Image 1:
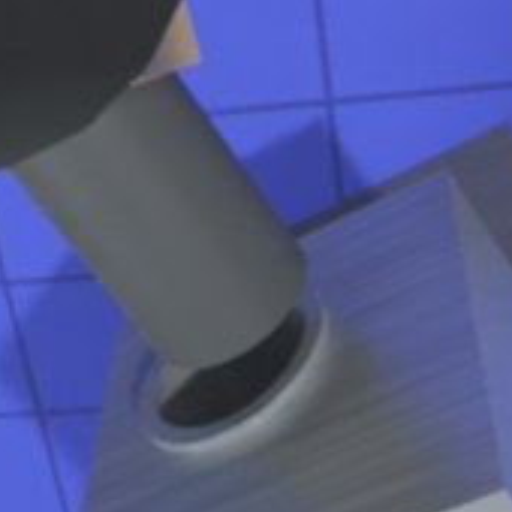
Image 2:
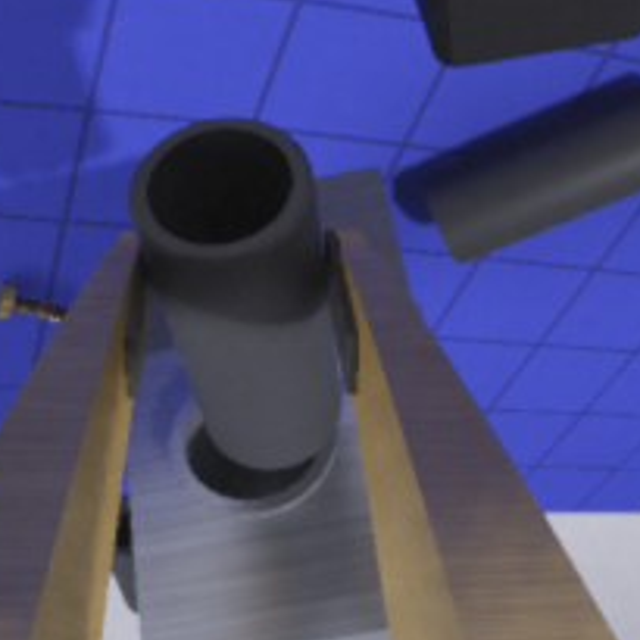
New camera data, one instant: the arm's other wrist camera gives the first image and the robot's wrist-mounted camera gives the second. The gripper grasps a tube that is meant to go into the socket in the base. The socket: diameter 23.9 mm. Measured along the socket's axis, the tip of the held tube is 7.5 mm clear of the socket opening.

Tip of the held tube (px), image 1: [228, 298]
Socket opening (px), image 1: [228, 357]
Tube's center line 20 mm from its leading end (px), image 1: [145, 189]
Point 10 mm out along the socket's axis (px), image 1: [186, 304]
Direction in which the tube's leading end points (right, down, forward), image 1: [0.54, 0.74, 0.40]
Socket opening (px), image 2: [251, 437]
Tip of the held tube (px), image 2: [272, 405]
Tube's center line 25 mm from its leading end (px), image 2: [254, 329]
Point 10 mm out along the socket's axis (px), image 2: [241, 408]
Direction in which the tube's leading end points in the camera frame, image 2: [0.14, 0.49, 0.86]
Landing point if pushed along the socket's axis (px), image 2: [278, 427]
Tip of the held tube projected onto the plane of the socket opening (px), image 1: [259, 338]
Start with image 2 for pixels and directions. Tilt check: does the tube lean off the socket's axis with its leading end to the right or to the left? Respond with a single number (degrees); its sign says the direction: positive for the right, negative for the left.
-1
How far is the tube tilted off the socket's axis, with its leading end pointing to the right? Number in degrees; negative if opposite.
-1
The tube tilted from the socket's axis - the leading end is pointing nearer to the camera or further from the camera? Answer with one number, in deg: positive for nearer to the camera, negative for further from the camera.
-4
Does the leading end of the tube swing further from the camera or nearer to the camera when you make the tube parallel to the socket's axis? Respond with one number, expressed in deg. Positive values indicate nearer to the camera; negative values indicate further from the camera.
+4
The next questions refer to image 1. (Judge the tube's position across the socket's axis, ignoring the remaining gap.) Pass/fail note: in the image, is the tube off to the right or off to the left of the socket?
Off to the right
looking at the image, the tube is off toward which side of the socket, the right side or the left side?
the right side
